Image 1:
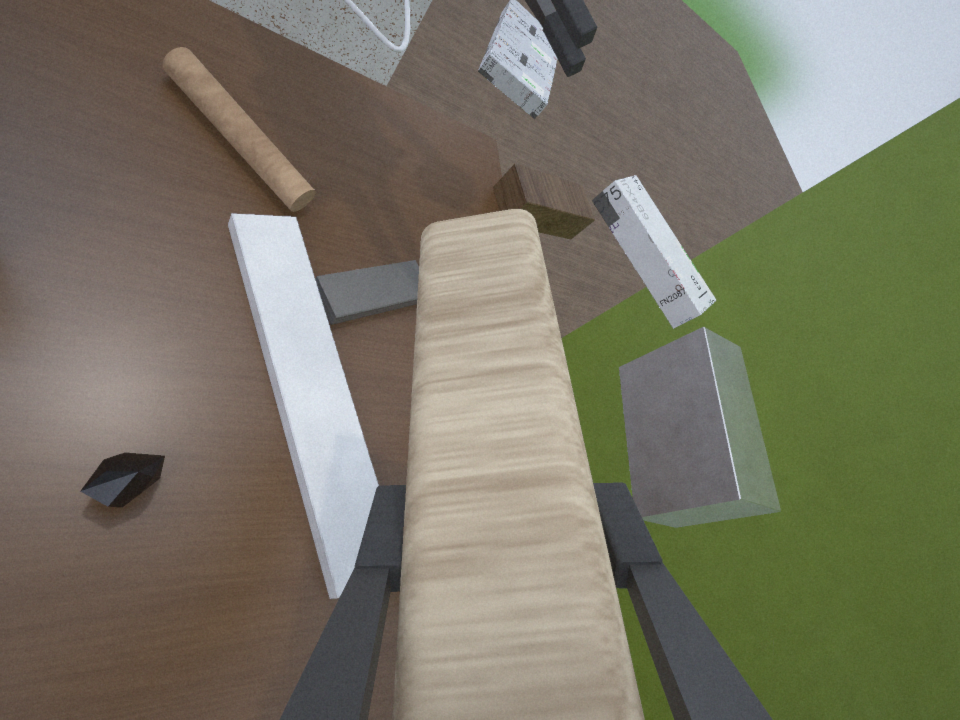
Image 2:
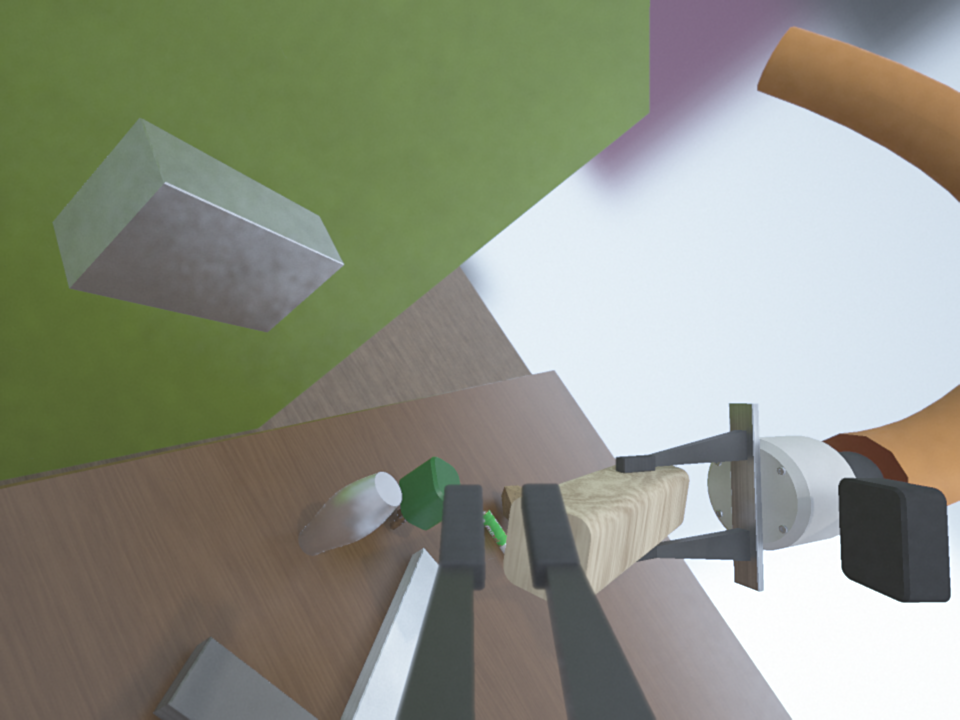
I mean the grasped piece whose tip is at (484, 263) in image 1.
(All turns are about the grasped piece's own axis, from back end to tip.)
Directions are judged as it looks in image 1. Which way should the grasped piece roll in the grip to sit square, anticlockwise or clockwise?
clockwise
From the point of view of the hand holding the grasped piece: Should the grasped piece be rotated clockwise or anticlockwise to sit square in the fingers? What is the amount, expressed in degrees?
10° clockwise
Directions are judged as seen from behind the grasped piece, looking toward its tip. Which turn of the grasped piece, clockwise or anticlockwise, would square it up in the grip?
clockwise
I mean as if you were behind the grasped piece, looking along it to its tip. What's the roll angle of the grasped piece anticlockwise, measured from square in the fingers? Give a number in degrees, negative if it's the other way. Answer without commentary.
10
